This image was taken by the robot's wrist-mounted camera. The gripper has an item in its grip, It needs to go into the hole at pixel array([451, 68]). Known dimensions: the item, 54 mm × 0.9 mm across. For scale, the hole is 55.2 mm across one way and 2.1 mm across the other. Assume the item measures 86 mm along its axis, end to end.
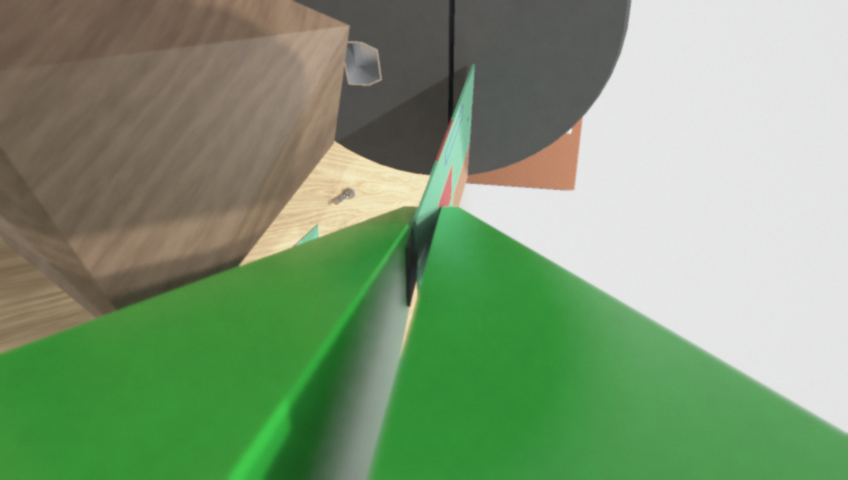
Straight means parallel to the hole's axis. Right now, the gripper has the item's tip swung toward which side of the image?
Right

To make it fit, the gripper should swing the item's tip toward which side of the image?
Left

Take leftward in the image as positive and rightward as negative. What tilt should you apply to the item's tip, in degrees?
7°

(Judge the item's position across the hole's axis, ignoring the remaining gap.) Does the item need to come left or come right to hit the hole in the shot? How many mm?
Left, 11 mm

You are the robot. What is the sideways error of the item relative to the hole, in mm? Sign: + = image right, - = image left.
+11 mm

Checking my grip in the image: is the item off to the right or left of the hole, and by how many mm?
Right, 11 mm

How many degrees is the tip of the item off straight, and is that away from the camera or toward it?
7°, away from the camera

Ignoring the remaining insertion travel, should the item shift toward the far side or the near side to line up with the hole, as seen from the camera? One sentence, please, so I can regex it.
It should shift toward the near side.

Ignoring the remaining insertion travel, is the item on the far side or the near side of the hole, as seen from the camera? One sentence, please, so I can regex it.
It is on the far side.

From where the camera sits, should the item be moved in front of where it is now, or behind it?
in front
